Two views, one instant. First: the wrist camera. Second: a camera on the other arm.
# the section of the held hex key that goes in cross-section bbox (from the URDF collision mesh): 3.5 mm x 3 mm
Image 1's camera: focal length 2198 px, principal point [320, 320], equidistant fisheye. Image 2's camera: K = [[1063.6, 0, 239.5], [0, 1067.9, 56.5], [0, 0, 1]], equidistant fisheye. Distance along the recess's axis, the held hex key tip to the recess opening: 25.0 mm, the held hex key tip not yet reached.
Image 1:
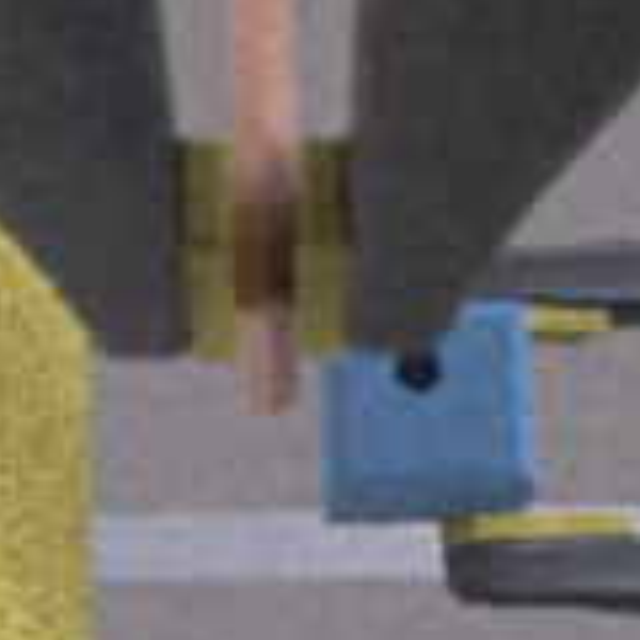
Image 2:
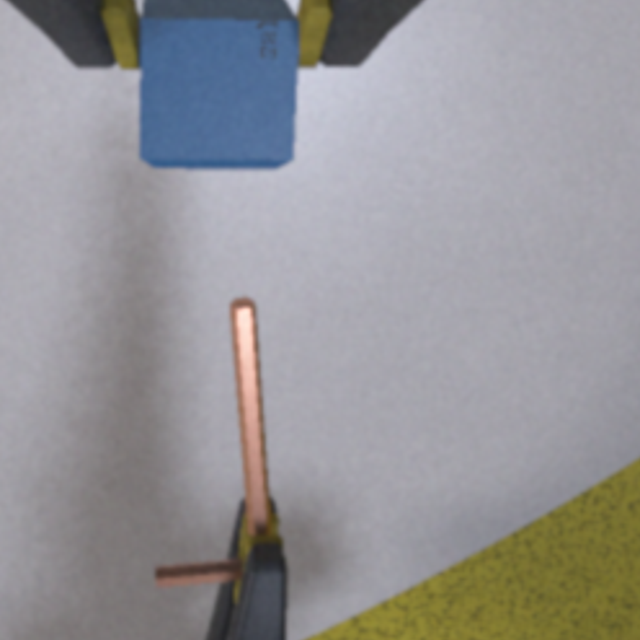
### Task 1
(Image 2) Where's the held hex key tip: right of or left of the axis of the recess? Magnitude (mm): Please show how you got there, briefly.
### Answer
Tip at [242, 302], recess at [194, 146]
Gap along the axis ≈ 25.0 mm
Pushed straight in, it lands at [248, 116]
Its miss has a component of 53.3 px right
Scale that way ≈ 8.59 px/mm
Offset = 53.3 / 8.59 = 6.2 mm
Final answer: right, 6.2 mm
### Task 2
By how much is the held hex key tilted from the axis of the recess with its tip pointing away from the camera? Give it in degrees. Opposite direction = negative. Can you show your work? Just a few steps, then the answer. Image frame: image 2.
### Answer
Tip at [242, 302]
30 mm back along its center line: [256, 484]
If it were straight, that would be at [235, 489]
The difference has a component of 4.9 px away from the camera
At about 4.03 px/mm, that's 4.9 / 4.03 = 1.2 mm
Its back end leans asin(1.2 / 30) = 2° that way, so its tip points toward the camera
Final answer: -2
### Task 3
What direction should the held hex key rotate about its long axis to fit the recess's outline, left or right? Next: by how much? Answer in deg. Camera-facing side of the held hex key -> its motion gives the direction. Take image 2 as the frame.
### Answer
Hard to tell from this view: probably between 18° left and 11° right. A closer look or another angle would help.
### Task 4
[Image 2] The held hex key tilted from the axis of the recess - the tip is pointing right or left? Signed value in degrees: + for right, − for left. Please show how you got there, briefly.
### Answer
Tip at [242, 302]
30 mm back along its center line: [256, 484]
If it were straight, that would be at [235, 489]
The difference has a component of 20.8 px right
At about 7.05 px/mm, that's 20.8 / 7.05 = 3.0 mm
Its back end leans asin(3.0 / 30) = 6° that way, so its tip points left
Final answer: -6
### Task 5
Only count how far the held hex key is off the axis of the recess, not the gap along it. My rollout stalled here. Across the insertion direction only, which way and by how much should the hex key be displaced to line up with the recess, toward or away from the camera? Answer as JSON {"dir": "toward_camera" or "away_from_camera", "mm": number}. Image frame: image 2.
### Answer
{"dir": "toward_camera", "mm": 12.8}
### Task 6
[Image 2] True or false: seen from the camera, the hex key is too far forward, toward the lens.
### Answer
False
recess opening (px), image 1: [418, 369]
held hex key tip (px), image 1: [274, 390]
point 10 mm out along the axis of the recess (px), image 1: [429, 339]
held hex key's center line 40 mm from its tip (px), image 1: [268, 296]
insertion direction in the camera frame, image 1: [-0.04, 0.25, 0.97]
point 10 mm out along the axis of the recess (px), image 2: [192, 230]
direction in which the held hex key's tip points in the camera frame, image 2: [-0.07, -0.96, -0.26]
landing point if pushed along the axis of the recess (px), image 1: [267, 460]
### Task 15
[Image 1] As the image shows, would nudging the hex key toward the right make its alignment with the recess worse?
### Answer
No
